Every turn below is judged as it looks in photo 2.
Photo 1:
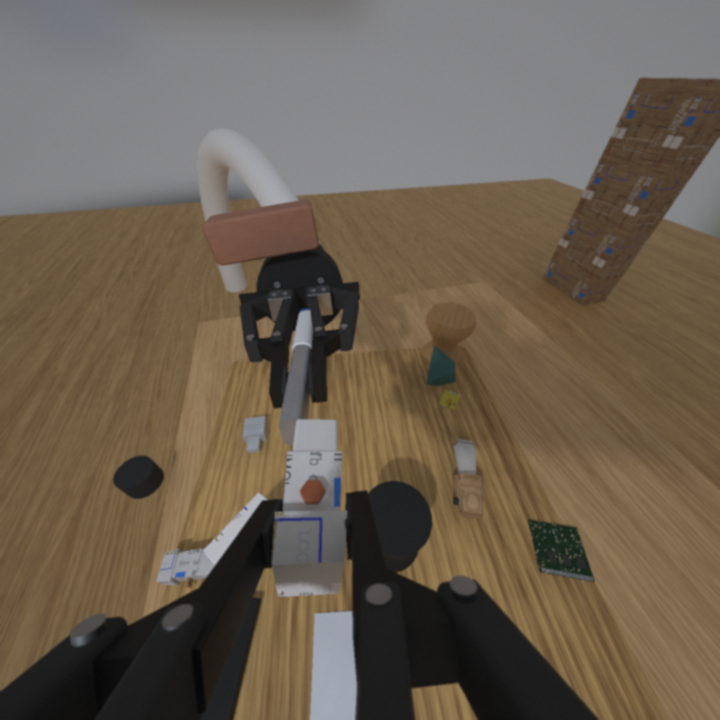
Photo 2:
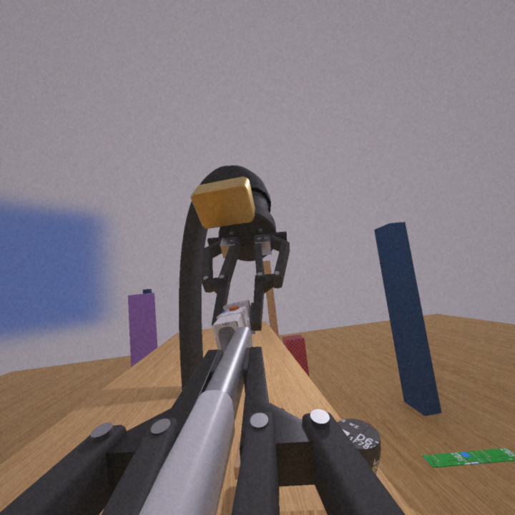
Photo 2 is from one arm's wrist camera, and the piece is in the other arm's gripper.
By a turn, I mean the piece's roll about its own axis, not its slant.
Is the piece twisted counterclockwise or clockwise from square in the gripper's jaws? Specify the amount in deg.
counterclockwise, 8 degrees
